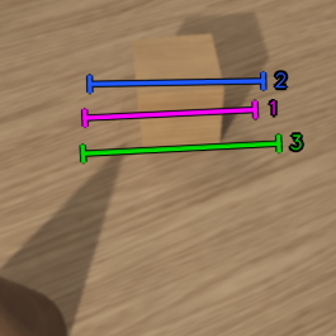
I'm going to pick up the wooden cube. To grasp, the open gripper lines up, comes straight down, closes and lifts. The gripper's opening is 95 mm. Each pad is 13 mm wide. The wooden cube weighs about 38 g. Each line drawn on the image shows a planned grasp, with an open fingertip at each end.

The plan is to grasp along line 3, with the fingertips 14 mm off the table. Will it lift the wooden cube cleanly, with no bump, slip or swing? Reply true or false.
false
